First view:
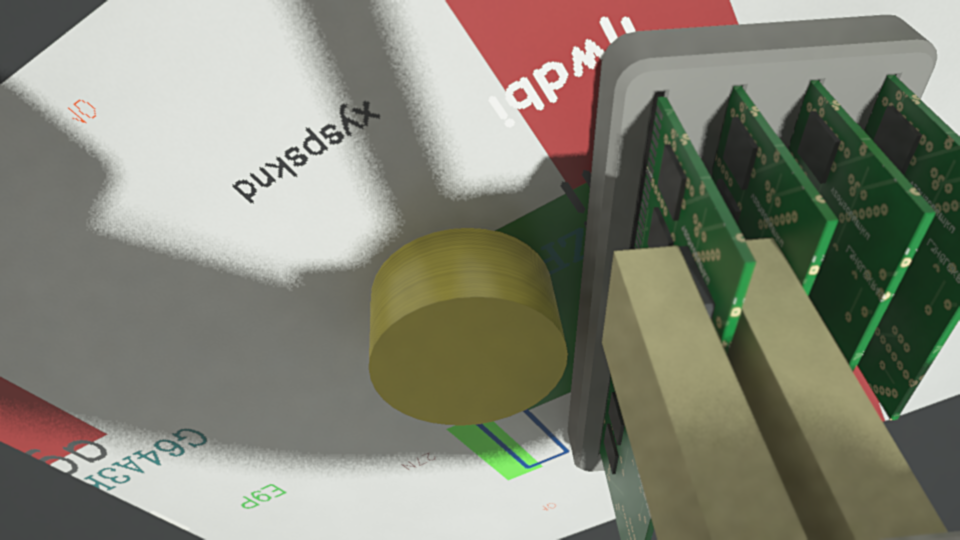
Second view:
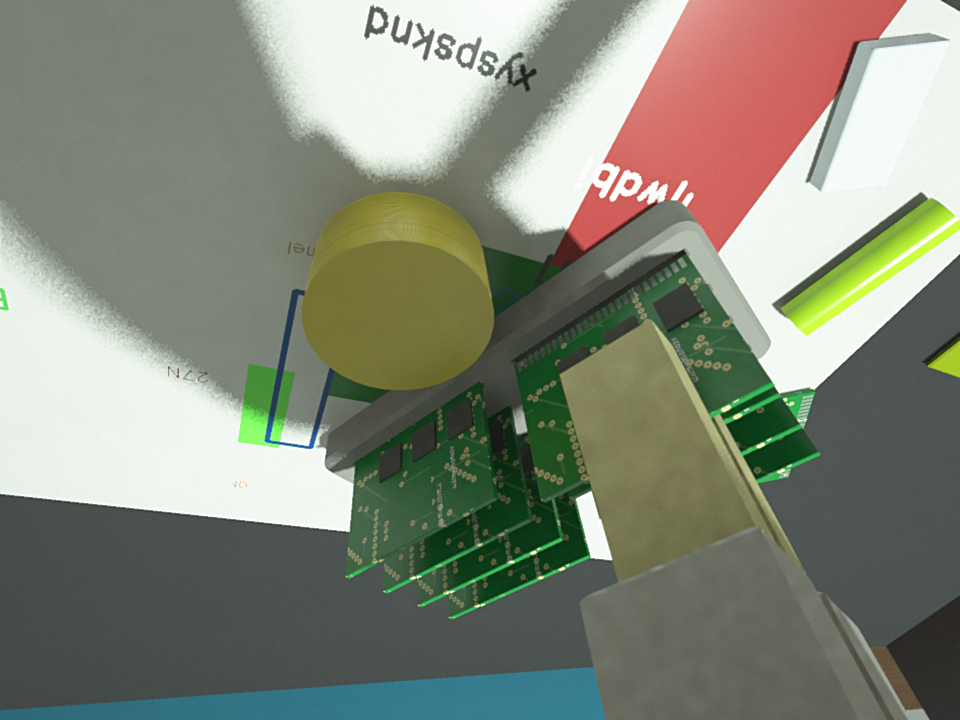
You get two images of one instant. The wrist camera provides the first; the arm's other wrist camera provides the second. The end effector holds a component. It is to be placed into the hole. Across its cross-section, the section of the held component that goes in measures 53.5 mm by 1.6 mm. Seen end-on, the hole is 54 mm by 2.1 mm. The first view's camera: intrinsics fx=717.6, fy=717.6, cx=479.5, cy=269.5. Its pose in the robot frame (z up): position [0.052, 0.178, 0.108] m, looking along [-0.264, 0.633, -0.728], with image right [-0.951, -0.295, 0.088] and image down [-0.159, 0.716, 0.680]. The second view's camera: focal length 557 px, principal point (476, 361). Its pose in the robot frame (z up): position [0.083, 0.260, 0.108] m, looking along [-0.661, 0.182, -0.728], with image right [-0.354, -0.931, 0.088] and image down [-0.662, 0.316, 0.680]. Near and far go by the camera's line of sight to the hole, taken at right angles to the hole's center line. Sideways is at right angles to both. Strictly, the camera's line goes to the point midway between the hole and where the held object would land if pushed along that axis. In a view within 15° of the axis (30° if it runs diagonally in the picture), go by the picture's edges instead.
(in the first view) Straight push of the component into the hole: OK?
Yes. It's lined up and straight, so slide it straight in.
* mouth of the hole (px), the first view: (642, 208)
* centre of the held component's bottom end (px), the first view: (643, 212)
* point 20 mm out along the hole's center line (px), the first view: (669, 274)
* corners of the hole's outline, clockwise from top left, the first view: (655, 94), (666, 93), (632, 298), (623, 299)
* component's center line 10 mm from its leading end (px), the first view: (656, 243)
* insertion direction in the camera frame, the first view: [-0.09, -0.68, 0.73]
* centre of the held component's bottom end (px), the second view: (595, 314)
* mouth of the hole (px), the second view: (594, 311)
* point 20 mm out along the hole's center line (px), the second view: (614, 362)
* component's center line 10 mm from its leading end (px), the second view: (605, 338)
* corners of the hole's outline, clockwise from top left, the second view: (512, 361), (683, 250), (686, 255), (517, 364)
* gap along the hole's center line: 1.3 mm
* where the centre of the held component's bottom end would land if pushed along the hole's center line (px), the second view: (594, 311)
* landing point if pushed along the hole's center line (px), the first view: (641, 208)
